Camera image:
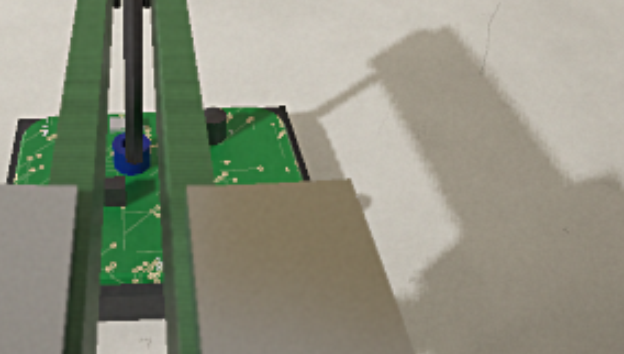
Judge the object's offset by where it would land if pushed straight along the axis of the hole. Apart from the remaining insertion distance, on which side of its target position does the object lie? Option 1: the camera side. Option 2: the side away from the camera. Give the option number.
1
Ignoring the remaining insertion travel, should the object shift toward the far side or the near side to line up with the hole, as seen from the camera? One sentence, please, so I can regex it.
It should shift toward the far side.
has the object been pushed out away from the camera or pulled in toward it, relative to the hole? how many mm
pulled in toward the camera, 6 mm
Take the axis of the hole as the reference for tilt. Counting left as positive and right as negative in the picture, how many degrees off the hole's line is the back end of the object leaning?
-1.7°
